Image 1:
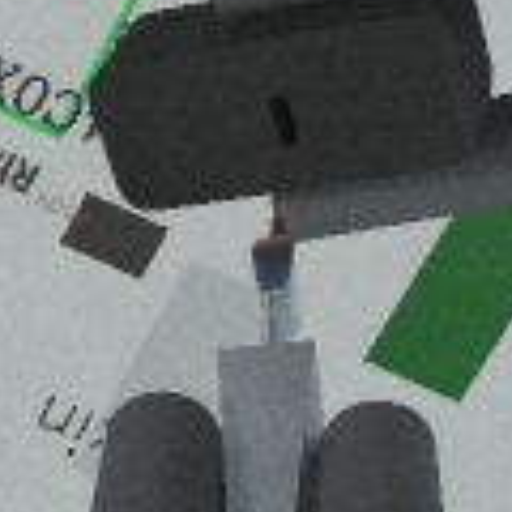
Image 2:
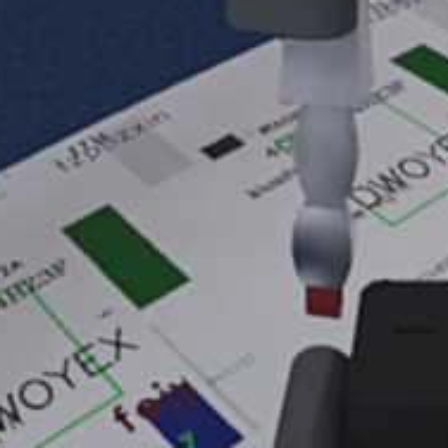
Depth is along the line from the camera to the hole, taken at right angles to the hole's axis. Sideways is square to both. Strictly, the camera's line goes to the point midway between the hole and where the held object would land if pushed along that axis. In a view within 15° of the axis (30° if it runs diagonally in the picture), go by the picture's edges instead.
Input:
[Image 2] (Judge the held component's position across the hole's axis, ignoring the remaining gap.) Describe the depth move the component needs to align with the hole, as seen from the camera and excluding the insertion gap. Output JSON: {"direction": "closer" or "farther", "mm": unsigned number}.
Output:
{"direction": "closer", "mm": 4}
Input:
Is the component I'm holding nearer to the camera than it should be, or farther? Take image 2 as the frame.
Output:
It's farther than it should be.
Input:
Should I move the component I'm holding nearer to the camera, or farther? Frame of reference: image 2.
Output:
I should move it nearer.
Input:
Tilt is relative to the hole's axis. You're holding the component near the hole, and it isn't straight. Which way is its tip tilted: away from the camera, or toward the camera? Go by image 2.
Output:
away
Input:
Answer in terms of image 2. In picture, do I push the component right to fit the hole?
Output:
Yes
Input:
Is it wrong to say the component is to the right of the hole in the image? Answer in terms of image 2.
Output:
Yes
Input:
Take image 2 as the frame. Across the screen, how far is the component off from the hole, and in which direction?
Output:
12 mm to the left
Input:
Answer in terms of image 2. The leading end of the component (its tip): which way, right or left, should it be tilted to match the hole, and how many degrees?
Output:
Right, 2°
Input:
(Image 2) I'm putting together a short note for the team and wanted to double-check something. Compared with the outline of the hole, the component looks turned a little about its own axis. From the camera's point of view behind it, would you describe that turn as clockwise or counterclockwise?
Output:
Clockwise
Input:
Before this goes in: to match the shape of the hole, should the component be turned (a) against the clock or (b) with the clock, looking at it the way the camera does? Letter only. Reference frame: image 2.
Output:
a
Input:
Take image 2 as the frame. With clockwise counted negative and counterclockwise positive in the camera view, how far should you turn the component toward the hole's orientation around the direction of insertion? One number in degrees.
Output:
+8°
